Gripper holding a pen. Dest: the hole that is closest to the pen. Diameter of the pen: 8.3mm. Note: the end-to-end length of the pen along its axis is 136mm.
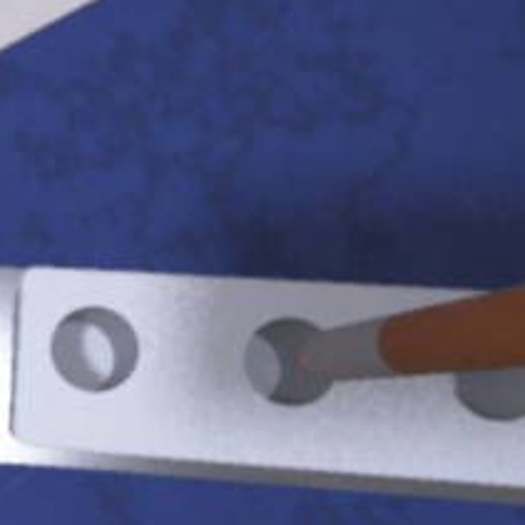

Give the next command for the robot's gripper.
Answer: It's lined up and straight, so slide it straight in.
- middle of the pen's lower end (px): (299, 360)
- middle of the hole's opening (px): (290, 361)
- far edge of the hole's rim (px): (337, 355)
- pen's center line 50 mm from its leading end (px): (422, 341)
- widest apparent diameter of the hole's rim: 95 px
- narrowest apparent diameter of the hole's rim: 88 px
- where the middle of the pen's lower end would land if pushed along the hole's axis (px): (283, 362)
